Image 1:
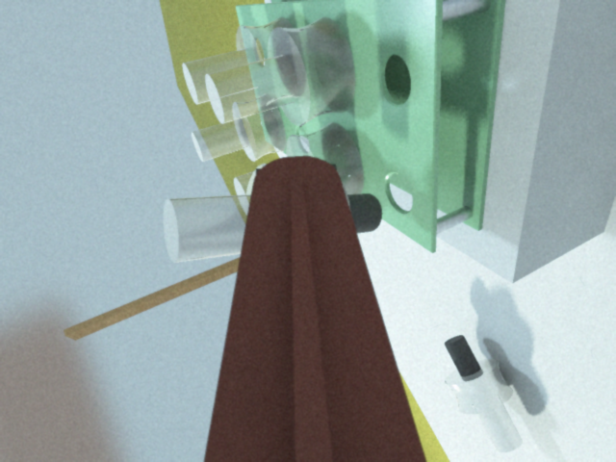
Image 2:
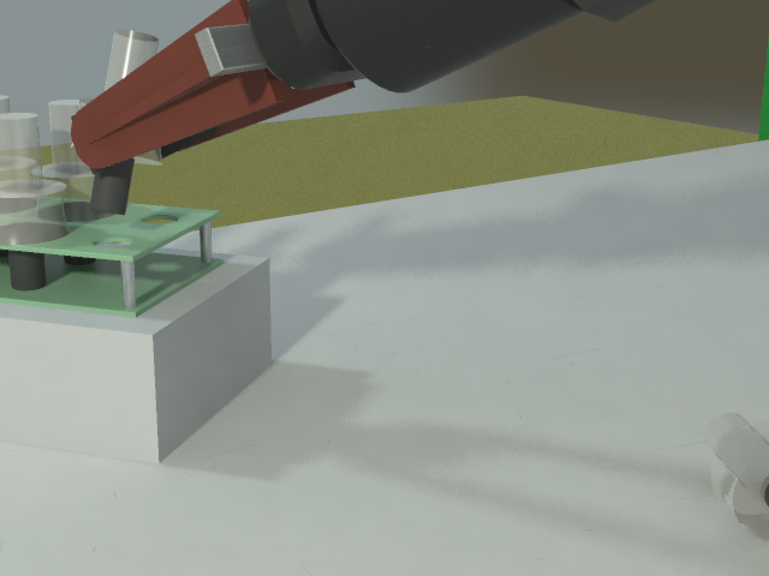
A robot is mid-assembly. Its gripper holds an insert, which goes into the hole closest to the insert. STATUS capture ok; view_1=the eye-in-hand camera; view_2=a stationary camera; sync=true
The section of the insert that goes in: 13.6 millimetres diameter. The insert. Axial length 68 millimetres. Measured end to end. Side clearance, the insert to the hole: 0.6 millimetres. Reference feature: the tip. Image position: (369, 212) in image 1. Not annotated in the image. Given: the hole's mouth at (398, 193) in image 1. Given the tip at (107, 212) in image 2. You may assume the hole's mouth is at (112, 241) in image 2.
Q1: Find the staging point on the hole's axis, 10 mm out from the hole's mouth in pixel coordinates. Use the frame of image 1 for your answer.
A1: (375, 202)

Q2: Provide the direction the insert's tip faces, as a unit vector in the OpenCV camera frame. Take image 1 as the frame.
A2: [0.85, -0.09, 0.52]

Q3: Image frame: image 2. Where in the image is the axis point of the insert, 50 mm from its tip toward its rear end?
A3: (129, 82)

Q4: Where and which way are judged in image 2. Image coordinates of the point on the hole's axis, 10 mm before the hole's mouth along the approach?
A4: (111, 216)

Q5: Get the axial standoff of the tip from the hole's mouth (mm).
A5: 12.4 mm

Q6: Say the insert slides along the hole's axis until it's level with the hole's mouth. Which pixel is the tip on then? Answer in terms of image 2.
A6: (109, 243)

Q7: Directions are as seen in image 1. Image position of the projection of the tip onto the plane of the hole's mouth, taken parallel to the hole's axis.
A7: (398, 200)

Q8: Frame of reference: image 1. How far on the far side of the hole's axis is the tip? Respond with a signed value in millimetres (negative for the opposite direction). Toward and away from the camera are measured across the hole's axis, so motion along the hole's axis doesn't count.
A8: 1.7

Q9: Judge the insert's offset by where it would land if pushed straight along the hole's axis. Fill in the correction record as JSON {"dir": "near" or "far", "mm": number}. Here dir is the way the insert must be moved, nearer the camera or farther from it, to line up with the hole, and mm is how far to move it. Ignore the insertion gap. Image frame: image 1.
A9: {"dir": "near", "mm": 1.7}

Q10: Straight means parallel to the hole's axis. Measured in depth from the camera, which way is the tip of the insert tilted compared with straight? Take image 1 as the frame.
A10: Away from the camera

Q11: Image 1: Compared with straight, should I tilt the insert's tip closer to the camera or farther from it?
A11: Closer to the camera.
